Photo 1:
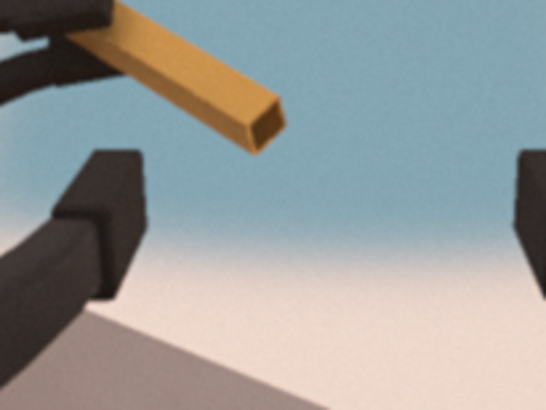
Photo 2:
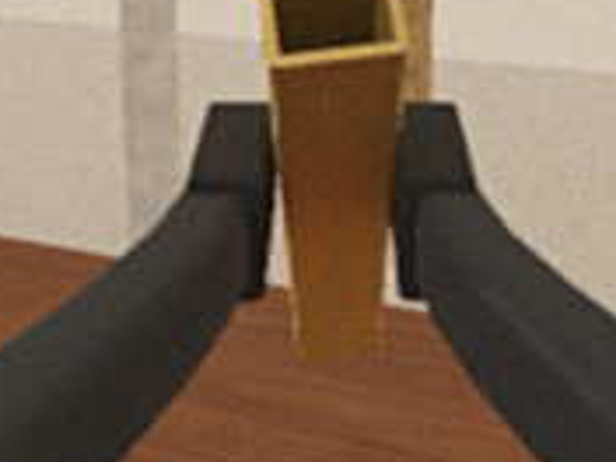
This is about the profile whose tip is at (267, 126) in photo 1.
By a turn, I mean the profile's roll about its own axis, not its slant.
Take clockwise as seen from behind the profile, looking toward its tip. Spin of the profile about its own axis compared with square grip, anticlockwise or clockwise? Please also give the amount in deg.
anticlockwise, 8°

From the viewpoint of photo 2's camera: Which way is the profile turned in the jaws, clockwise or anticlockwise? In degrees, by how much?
anticlockwise, 8°

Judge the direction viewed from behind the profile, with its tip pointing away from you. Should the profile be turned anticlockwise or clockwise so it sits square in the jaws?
clockwise
